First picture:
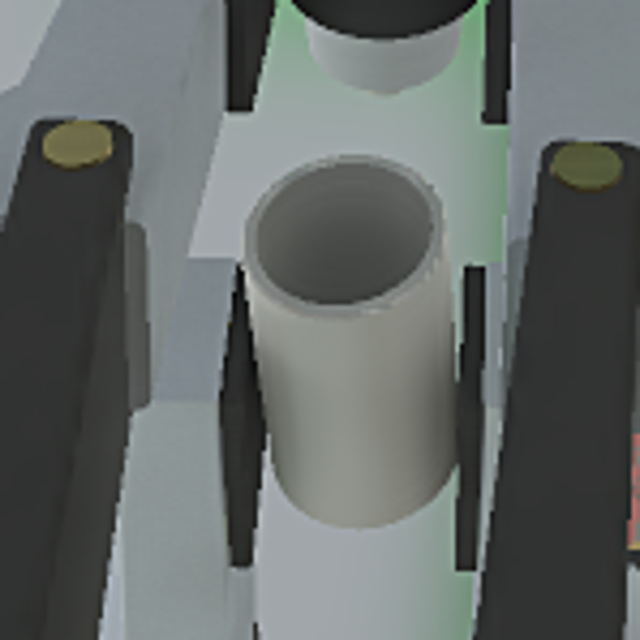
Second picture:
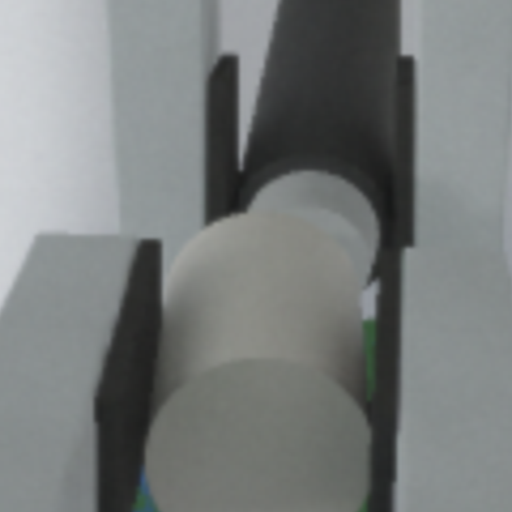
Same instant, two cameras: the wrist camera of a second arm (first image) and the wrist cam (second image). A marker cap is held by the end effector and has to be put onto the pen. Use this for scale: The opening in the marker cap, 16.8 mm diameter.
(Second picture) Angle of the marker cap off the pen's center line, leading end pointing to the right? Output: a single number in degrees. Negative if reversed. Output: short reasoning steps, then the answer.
Leading end at (262, 300)
30 mm back along its center line: (260, 460)
If it were straight, that would be at (235, 460)
The difference has a component of 24.8 px to the right
At about 11.79 px/mm, that's 24.8 / 11.79 = 2.1 mm
Its back end leans asin(2.1 / 30) = 4° that way, so its leading end points to the left
=> -4

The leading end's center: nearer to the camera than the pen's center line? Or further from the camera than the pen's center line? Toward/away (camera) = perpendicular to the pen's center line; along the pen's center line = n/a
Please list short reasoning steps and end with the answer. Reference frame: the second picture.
The second picture: leading end at (262, 300), pen at (304, 286)
The first picture: leading end at (344, 231), pen at (384, 78)
Let g be the gap along the axis, d the offset away from the second picture's camera, and s the offset to the right in the second picture
s ≈ -4.0 mm
In the second picture it looks 1.9 mm out along the axis: 0.44 g + 0.9 d + 0.02 s = 1.9
In the first picture it looks 13.8 mm out along the axis: 0.71 g - 0.7 d - 0.05 s = 13.8
Solving: g = 14.4 mm, d = -4.8 mm
=> Nearer

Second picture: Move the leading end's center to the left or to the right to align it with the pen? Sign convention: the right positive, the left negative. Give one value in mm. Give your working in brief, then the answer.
Leading end at (262, 300), pen at (304, 286)
Gap along the axis ≈ 14.3 mm
Pushed straight on, it lands at (273, 239)
Its miss has a component of 37.6 px to the left
Scale that way ≈ 9.36 px/mm
Offset = 37.6 / 9.36 = 4.0 mm
=> +4.0

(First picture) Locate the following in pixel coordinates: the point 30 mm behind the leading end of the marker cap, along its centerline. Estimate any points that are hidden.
(366, 439)

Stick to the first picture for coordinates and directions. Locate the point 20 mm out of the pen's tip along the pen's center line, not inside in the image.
(383, 229)

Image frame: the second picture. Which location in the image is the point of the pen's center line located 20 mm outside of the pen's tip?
(292, 377)

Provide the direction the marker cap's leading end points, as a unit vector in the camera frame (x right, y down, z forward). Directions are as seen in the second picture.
[-0.05, -0.29, 0.96]

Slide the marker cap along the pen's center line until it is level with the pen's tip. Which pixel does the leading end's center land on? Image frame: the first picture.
(343, 120)
